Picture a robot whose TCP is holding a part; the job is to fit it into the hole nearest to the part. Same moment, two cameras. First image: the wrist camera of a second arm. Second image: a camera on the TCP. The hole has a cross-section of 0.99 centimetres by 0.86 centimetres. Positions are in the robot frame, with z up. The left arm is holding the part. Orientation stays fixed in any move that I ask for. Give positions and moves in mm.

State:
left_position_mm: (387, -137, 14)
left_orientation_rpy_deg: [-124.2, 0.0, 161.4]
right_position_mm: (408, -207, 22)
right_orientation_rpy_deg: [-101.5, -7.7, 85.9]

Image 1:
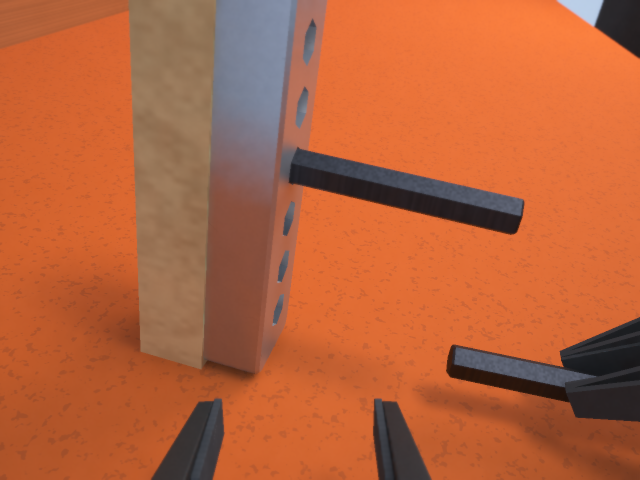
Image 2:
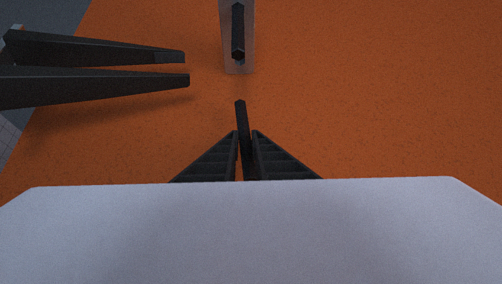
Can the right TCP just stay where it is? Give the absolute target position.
(408, -207, 22)
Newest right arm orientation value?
[-101.5, -7.7, 85.9]
